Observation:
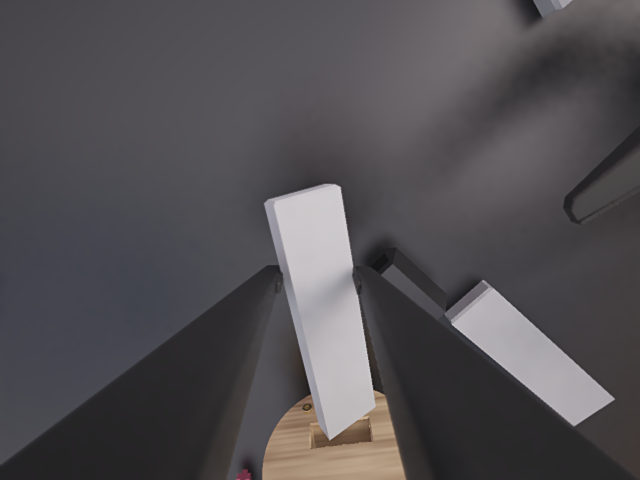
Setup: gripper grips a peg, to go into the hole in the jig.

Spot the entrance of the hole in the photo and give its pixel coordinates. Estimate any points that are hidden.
[340, 431]
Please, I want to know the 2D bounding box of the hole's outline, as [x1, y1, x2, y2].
[310, 417, 371, 447]
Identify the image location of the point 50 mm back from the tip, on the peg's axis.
[330, 329]
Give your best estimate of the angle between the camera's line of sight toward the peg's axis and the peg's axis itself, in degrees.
41°
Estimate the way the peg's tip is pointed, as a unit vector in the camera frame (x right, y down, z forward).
[0.18, 0.93, 0.32]
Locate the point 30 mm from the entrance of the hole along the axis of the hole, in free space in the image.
[331, 384]
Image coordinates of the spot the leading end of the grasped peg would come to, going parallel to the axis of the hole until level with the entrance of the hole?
[350, 432]
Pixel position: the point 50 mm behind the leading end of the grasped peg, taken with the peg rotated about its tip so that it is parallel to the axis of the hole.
[332, 329]
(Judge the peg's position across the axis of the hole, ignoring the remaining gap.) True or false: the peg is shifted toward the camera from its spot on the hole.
True
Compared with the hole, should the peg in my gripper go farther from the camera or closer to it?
It should go farther from the camera.
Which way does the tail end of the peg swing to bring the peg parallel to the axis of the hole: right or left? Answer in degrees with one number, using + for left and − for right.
-1
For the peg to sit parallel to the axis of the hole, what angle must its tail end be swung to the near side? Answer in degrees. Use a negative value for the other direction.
0
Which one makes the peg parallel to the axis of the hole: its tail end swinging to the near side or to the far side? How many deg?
0°
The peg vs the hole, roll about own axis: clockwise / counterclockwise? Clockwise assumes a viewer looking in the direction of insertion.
counterclockwise
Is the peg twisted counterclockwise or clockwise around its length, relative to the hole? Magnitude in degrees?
counterclockwise, 31°
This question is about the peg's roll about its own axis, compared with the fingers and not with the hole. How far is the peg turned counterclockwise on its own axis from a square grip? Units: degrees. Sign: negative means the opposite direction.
31
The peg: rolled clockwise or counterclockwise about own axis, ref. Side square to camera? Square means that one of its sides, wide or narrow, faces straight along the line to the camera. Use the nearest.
counterclockwise
